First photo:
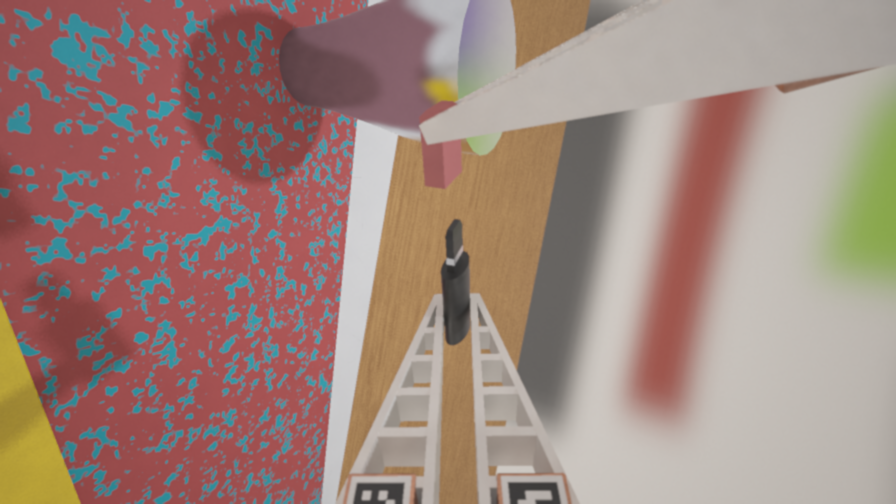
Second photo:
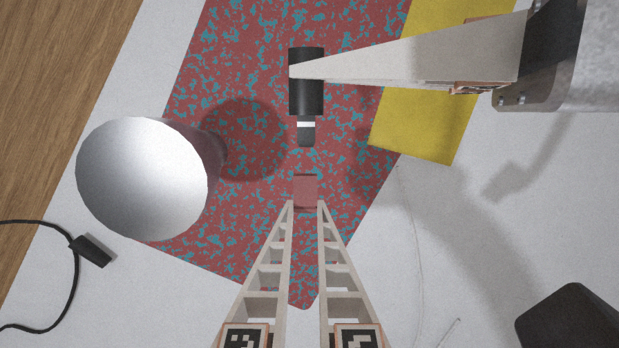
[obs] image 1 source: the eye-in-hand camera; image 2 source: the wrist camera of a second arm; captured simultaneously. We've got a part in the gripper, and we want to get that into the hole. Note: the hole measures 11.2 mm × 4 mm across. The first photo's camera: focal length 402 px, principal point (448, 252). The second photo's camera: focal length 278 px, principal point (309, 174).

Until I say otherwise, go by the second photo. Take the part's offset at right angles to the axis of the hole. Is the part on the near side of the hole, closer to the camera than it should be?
Yes

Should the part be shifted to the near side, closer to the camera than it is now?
No

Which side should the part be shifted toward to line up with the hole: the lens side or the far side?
the far side
